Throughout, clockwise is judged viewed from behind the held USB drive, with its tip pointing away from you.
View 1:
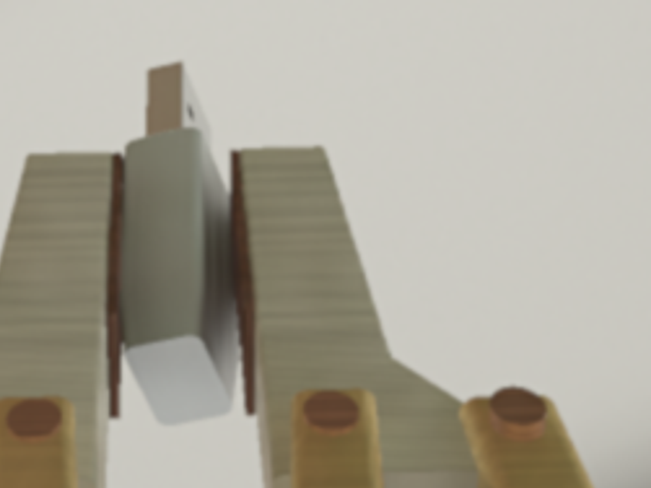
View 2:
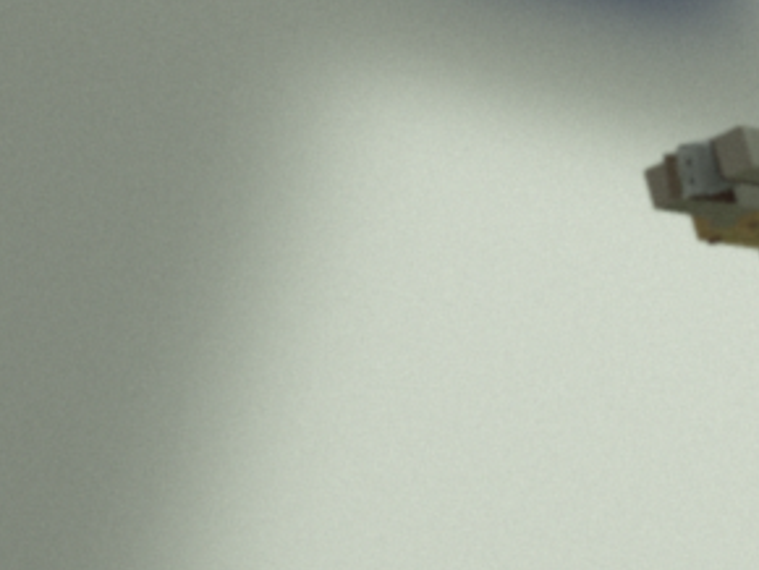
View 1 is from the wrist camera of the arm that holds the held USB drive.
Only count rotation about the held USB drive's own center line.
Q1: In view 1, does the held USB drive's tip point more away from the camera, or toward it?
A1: away

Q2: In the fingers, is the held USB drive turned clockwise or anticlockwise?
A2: anticlockwise

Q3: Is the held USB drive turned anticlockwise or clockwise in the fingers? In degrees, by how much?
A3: 16.9° anticlockwise
